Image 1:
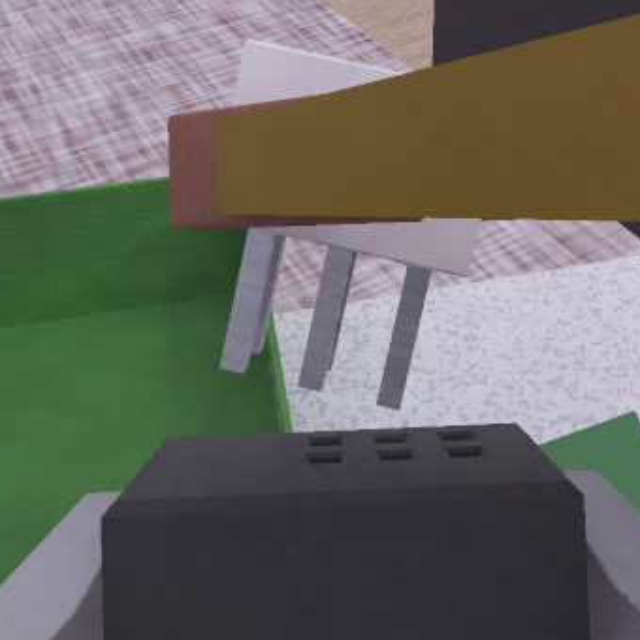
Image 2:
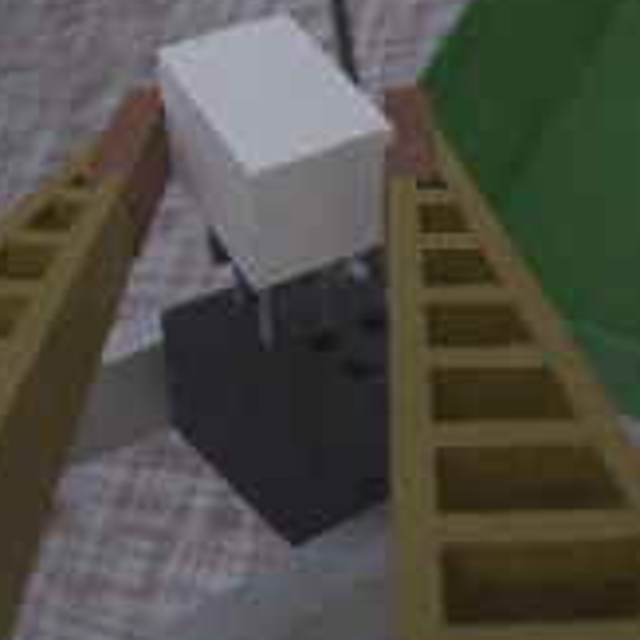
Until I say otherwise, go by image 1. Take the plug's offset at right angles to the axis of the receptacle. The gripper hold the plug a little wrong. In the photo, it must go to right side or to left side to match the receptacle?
Right side

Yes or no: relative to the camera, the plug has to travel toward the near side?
No

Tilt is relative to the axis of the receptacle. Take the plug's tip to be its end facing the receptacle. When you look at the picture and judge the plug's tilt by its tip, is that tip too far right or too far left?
The tip is too far left.

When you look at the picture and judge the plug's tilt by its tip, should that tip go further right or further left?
The tip should go further right.

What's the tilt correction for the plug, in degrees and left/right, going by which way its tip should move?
14° right

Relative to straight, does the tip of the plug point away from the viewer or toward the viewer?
away

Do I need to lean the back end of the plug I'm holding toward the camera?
No.

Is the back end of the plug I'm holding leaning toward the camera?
Yes.
